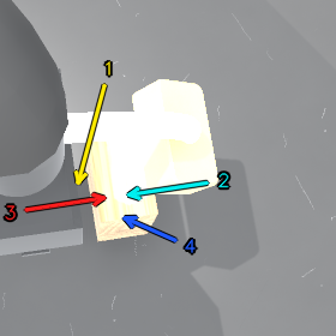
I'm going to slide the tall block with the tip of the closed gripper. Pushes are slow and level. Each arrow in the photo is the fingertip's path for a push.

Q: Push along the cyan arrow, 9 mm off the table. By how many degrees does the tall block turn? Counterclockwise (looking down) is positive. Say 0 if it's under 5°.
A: 0

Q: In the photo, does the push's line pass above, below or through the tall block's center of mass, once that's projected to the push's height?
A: Through it

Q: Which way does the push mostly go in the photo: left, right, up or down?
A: left

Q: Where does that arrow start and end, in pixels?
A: From [206, 182] to [129, 194]
